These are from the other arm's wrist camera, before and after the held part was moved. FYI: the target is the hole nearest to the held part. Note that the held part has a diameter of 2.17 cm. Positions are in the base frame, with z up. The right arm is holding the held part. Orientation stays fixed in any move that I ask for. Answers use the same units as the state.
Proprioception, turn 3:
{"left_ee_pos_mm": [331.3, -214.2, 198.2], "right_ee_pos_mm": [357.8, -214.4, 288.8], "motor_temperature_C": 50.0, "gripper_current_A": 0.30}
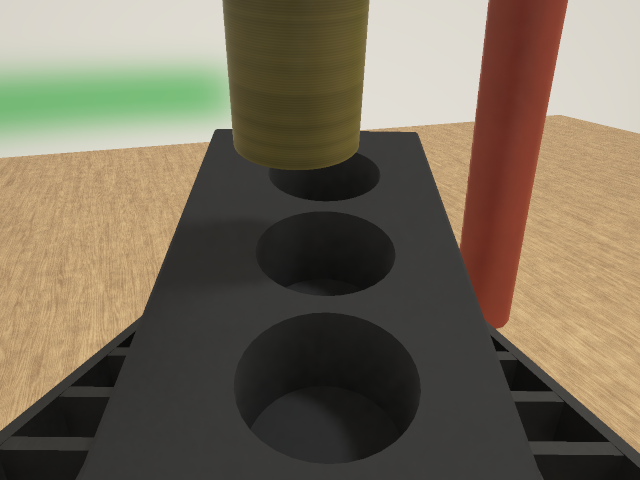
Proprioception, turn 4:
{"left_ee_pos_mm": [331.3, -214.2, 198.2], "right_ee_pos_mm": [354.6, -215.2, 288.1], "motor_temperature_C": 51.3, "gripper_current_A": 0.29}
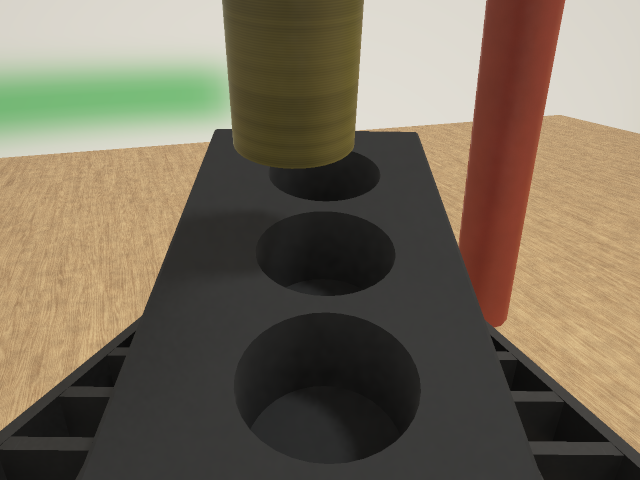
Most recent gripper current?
0.29 A
